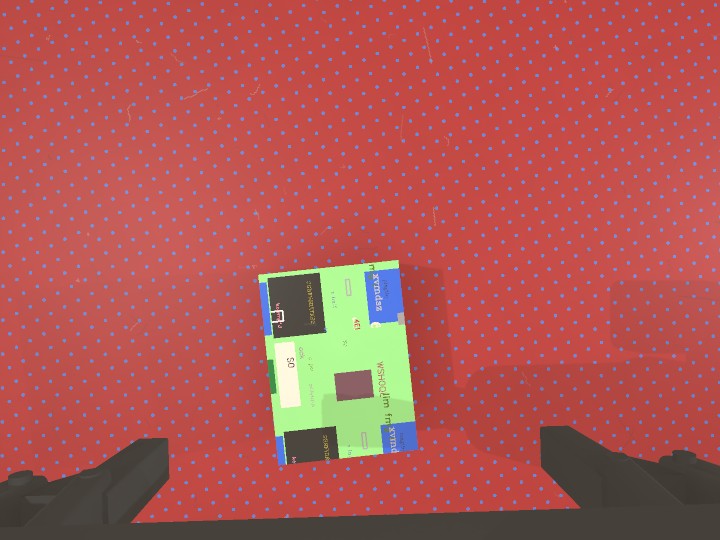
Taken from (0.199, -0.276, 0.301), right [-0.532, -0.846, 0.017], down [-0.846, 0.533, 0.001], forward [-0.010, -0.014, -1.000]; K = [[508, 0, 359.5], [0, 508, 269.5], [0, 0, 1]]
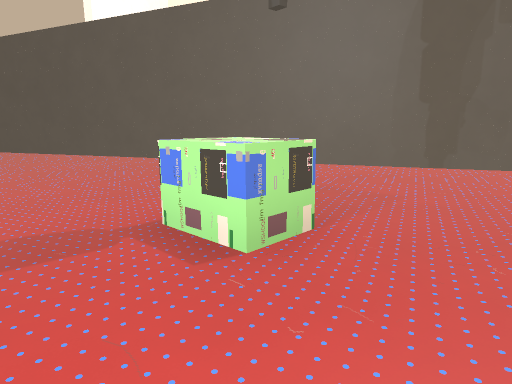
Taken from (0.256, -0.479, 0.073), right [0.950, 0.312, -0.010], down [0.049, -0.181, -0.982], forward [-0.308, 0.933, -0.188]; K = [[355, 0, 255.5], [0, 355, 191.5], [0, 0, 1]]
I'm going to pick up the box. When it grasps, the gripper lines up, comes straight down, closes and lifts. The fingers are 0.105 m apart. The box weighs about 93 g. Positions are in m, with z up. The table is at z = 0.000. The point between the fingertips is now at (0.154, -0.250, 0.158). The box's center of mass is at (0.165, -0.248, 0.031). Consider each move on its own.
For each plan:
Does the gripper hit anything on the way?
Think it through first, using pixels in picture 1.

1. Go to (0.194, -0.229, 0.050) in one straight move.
Path of the gripper's tip: (355, 453) to (273, 328)
Height above the table: 0.158 m to 0.050 m
After 0.105 m, a finger hits the box at (390, 320).
Answer: Yes.

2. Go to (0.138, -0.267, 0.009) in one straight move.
Path of the gripper's tip: (355, 453) to (393, 367)
Height above the table: 0.158 m to 0.009 m
After 0.098 m, a finger hits the box at (271, 401).
Answer: Yes.

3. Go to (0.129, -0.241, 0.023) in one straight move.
Path of the gripper's tip: (355, 453) to (365, 411)
Height above the table: 0.158 m to 0.023 m
Nothing is in the way.
Answer: No.

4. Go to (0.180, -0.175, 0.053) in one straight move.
Path of the gripper's tip: (355, 453) to (195, 413)
Height above the table: 0.158 m to 0.053 m
After 0.121 m, a finger hits the box at (315, 399).
Answer: Yes.
